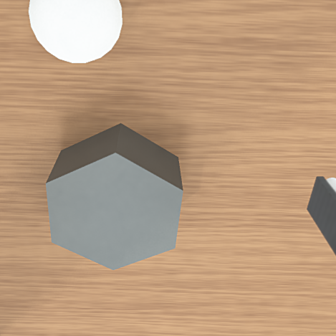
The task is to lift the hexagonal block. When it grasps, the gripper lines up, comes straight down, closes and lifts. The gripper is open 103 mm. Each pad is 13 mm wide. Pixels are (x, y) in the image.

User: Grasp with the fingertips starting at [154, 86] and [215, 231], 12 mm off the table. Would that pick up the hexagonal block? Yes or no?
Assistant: No
